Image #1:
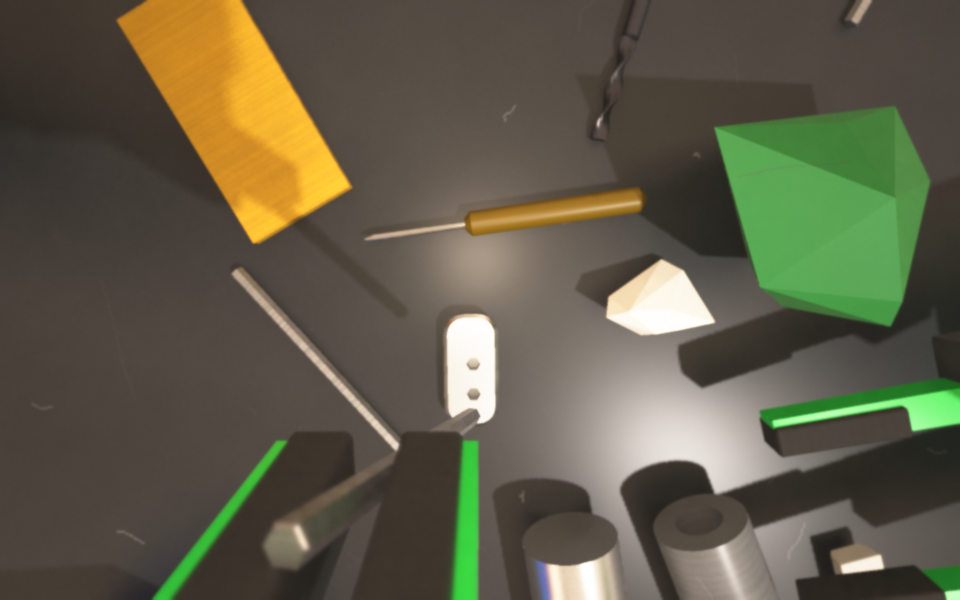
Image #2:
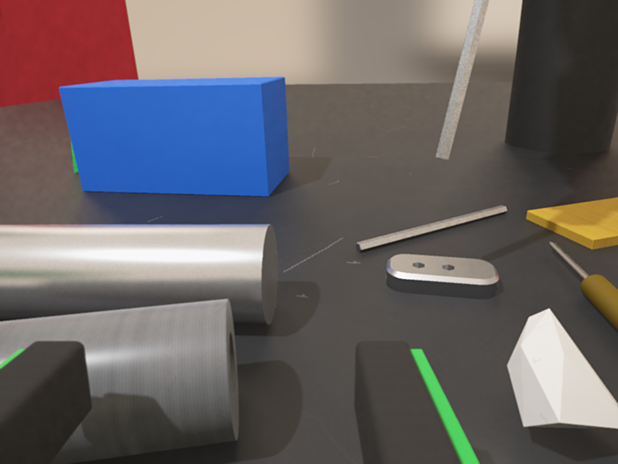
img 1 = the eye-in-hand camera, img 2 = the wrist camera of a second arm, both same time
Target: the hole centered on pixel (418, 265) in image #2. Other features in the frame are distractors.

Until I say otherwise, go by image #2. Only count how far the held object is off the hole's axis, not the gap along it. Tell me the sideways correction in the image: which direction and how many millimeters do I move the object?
Left, 5 mm
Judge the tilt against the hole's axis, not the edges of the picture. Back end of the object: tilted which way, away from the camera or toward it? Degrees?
Away from the camera, 11°
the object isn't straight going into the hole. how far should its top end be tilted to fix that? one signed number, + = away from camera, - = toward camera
-11°
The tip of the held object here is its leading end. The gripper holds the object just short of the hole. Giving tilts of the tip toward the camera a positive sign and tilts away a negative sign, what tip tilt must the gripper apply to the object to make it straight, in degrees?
-11°
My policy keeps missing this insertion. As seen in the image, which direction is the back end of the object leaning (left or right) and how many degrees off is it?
Right, 9 degrees
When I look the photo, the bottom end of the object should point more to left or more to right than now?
right
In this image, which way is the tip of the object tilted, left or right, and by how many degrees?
Left, 9 degrees
